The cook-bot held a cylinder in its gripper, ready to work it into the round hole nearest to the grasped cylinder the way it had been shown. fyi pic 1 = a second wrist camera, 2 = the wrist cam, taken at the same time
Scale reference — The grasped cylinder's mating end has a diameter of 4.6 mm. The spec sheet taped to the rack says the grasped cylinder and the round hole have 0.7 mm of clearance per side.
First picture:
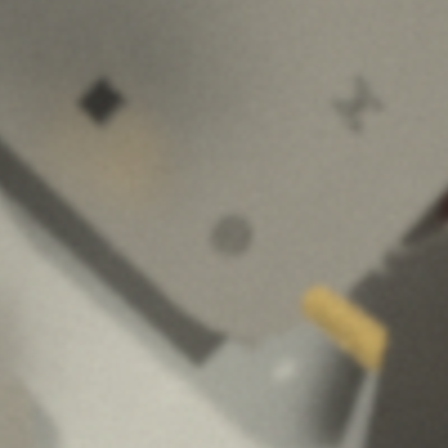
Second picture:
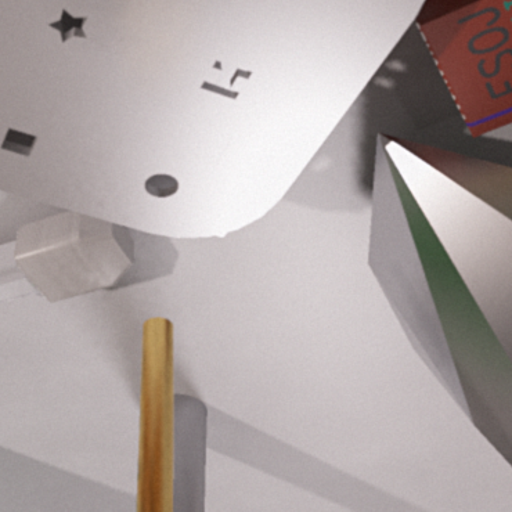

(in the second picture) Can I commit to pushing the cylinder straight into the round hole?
Yes. It's lined up and straight, so guide it straight in.

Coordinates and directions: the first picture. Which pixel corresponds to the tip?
(318, 303)

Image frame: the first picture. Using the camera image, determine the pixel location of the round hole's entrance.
(231, 235)

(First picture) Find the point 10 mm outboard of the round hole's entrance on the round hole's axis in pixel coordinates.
(260, 257)

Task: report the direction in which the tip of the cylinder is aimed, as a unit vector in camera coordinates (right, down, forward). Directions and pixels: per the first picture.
[-0.49, -0.43, 0.76]

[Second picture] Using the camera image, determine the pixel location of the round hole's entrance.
(161, 185)

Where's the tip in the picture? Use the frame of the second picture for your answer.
(158, 326)

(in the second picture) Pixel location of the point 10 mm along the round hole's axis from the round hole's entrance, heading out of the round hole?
(161, 230)

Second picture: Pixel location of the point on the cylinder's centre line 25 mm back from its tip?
(154, 496)

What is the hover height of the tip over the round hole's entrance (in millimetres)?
28.2 mm

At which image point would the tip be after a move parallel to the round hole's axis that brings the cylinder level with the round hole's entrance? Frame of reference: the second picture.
(160, 187)

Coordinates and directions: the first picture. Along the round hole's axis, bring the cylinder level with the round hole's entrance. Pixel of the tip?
(229, 237)

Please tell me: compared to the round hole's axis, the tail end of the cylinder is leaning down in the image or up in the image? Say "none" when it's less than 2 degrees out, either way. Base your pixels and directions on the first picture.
none
